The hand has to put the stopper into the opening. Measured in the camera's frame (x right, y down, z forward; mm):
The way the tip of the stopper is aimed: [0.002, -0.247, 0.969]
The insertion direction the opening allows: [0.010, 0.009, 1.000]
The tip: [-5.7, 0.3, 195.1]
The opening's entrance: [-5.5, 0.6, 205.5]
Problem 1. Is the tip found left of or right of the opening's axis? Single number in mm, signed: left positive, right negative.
0.1

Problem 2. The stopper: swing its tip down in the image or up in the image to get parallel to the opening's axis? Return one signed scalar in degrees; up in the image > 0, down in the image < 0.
-15

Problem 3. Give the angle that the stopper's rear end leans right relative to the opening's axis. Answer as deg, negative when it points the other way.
0
